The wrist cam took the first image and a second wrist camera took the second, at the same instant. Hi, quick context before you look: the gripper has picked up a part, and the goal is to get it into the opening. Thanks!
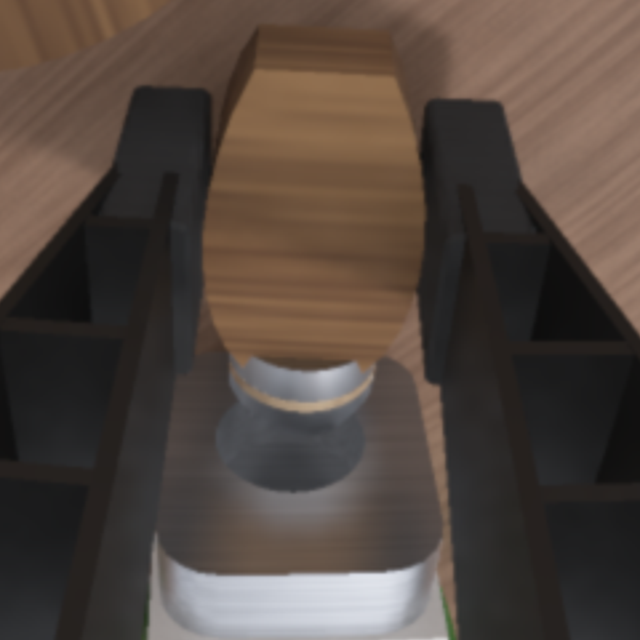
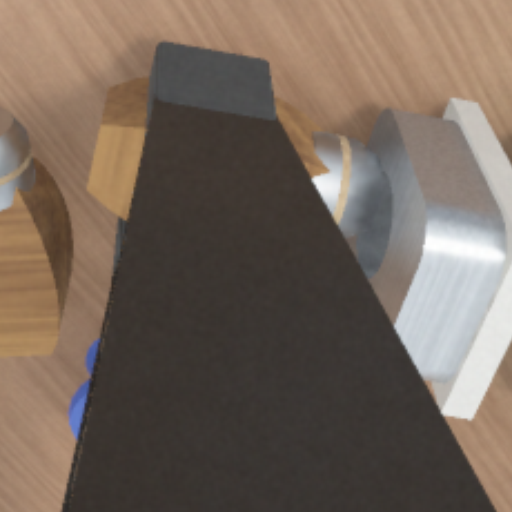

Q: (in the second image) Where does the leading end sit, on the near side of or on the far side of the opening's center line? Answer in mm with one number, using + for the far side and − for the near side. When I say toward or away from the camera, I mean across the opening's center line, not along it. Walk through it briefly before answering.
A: The second image: leading end at [368, 192], opening at [373, 224]
The first image: leading end at [298, 398], opening at [290, 438]
Let g be the gap along the axis, d the offset away from the second image's camera, and s the offset downward in the second image
s ≈ -5.2 mm
In the second image it looks 1.8 mm out along the axis: 0.95 g + 0.31 d + 0.01 s = 1.8
In the first image it looks 0.8 mm across the axis (right is positive): -0.64 d - 0.77 s = 0.8
Solving: g = 0.3 mm, d = 5.0 mm
So: 5.0
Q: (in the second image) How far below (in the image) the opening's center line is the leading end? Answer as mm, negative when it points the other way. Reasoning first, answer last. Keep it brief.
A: Leading end at [368, 192], opening at [373, 224]
Gap along the axis ≈ 0.3 mm
Pushed straight in, it lands at [369, 193]
Its miss has a component of 29.8 px toward the top of the picture
Scale that way ≈ 5.67 px/mm
Offset = 29.8 / 5.67 = 5.3 mm
So: -5.3
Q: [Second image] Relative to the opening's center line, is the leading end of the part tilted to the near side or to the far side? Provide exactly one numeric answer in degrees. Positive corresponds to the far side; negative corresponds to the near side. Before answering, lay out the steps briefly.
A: If it were straight, the part would be seen about 73° from end-on
It's seen about 72° from end-on
Its back end leans 73 - 72 = 1° to the near side, so its leading end points to the far side
So: 1
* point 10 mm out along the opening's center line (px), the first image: [293, 379]
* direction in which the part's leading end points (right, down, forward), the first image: [-0.03, 0.89, 0.45]
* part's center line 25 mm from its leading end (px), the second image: [234, 165]
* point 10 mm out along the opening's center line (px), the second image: [318, 213]
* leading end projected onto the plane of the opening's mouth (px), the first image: [298, 399]
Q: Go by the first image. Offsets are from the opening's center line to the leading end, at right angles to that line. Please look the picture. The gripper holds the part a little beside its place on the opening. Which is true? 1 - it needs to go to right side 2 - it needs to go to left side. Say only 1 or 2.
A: 2
